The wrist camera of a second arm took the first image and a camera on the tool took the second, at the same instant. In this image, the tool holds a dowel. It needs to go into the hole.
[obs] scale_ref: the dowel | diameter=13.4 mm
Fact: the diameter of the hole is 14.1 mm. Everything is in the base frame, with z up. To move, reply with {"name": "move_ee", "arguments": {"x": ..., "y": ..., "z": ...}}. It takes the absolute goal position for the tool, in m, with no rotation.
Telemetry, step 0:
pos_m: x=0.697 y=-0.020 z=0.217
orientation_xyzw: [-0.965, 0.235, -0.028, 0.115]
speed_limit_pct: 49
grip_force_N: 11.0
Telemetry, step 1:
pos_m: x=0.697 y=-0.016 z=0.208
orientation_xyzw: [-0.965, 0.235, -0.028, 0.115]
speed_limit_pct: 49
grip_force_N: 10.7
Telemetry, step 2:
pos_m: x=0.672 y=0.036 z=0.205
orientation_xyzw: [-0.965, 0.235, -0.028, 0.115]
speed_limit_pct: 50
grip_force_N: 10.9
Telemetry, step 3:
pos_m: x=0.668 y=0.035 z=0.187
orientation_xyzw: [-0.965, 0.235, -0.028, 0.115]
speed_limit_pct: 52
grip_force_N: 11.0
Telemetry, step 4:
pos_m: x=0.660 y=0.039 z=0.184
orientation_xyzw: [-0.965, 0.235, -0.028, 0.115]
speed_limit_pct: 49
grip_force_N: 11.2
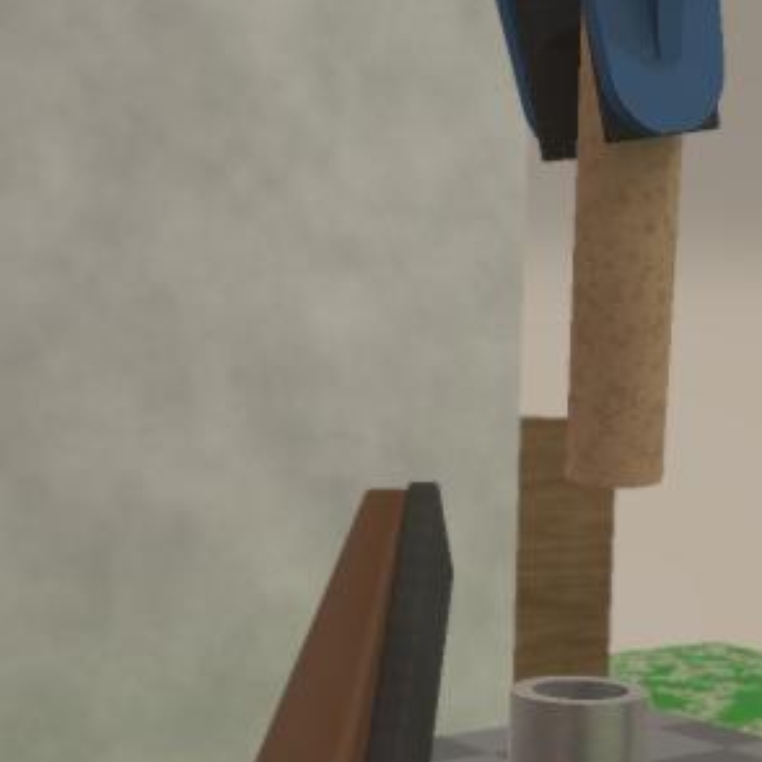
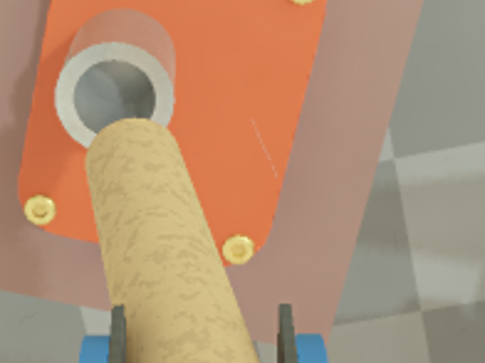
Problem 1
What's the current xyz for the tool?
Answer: x=0.660 y=0.039 z=0.184

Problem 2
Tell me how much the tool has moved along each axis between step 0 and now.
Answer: x=-0.037 y=0.059 z=-0.033

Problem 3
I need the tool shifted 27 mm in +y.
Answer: {"name": "move_ee", "arguments": {"x": 0.660, "y": 0.066, "z": 0.184}}
